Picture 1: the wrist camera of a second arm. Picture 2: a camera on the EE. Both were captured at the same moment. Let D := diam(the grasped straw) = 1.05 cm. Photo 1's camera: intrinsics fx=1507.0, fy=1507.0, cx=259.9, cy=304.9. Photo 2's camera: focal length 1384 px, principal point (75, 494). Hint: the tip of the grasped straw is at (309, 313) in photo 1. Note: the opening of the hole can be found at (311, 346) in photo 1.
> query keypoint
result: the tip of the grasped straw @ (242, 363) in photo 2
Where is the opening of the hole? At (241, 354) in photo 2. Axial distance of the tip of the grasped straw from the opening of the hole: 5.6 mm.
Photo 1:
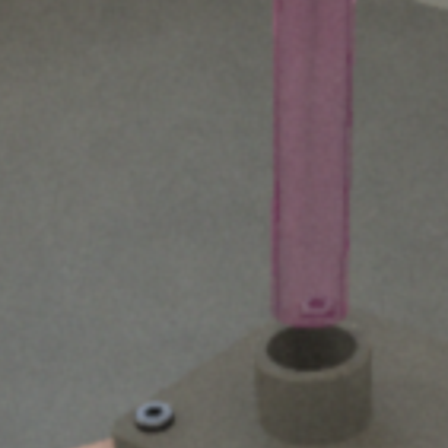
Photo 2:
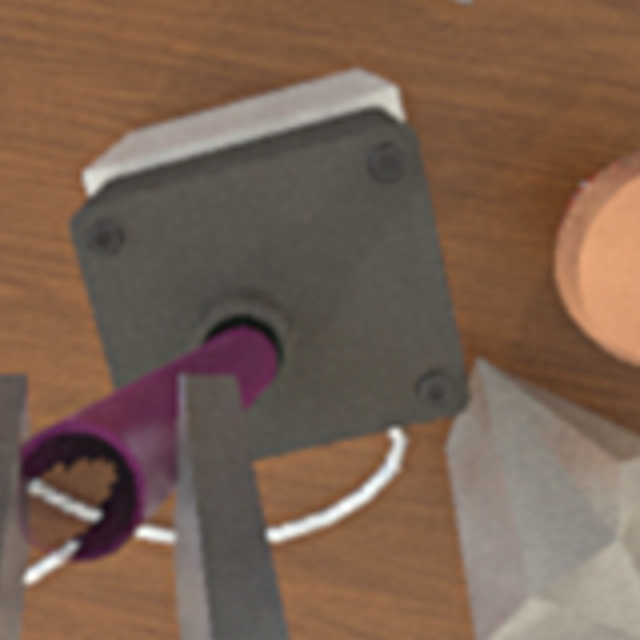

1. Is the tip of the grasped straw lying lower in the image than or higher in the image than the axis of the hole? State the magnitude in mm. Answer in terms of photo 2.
0.1 mm lower

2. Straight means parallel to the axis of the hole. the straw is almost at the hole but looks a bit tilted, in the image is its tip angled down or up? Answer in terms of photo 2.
its tip is angled down.

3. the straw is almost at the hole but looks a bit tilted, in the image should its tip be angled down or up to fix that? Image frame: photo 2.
its tip should be angled up.
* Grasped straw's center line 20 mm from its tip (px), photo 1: (311, 175)
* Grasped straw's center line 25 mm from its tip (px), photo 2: (222, 378)
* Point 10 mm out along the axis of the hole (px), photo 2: (241, 369)
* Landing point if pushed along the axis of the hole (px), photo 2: (242, 354)
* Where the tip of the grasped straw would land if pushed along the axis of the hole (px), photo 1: (311, 347)
